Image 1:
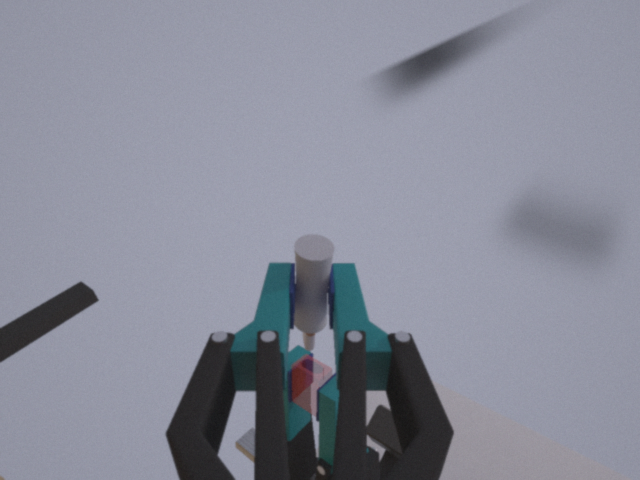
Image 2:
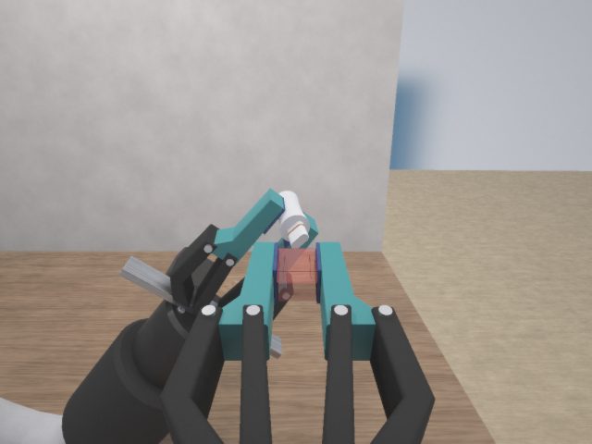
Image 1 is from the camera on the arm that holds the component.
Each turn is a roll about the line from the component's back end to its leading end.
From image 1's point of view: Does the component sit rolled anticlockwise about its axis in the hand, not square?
yes
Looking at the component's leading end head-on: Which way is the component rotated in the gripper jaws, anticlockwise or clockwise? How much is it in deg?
clockwise, 9.9°
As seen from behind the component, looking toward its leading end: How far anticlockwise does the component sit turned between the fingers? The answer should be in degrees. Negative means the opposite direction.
+9.9
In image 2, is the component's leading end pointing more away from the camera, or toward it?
toward
